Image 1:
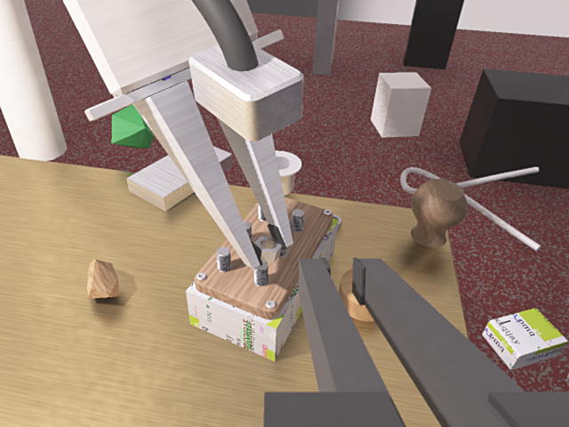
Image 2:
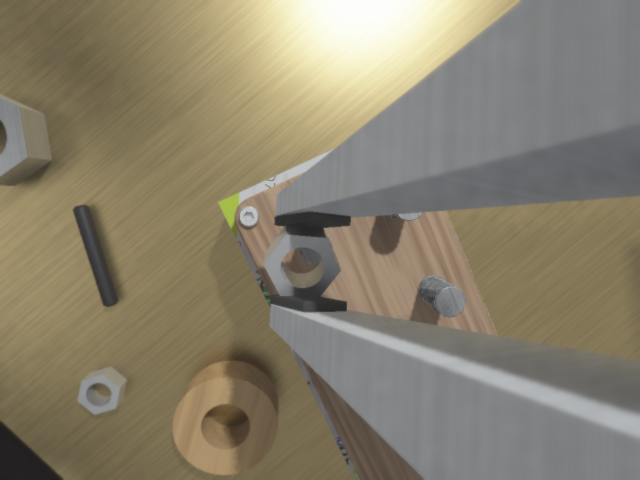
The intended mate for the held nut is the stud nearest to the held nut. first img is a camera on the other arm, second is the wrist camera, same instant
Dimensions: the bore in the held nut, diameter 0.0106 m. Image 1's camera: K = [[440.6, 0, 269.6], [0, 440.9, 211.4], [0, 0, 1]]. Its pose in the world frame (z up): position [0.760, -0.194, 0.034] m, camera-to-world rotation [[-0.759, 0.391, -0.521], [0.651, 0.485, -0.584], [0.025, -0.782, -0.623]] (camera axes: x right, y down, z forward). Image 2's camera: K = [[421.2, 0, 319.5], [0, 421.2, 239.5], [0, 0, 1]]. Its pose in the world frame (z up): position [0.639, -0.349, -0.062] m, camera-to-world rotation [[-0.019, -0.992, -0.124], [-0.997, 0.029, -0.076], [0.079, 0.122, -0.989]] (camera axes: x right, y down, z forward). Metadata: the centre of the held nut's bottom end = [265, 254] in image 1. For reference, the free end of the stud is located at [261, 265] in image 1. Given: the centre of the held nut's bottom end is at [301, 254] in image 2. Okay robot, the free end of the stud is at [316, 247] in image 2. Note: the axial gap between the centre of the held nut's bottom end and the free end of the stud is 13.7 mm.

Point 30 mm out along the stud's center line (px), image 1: [261, 232]
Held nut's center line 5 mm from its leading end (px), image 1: [267, 248]
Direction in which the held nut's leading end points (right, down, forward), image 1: [-0.20, 0.84, 0.50]
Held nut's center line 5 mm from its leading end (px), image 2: [302, 262]
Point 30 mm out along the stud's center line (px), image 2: [326, 267]
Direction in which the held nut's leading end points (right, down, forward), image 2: [-0.07, -0.34, 0.94]
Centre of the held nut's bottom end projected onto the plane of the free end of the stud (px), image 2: [299, 247]
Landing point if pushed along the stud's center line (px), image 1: [265, 269]

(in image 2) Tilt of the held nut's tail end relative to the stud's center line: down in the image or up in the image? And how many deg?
Down, 13 degrees

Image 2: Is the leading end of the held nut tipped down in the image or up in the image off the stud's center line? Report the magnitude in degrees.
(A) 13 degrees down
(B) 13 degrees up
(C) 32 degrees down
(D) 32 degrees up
B

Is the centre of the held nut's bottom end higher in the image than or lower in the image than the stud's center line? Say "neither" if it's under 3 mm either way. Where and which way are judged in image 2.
neither

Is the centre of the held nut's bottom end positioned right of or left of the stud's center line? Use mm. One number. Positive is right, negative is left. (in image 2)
-4.8

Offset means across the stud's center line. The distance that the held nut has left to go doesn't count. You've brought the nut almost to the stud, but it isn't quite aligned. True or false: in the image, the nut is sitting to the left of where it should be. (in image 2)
True
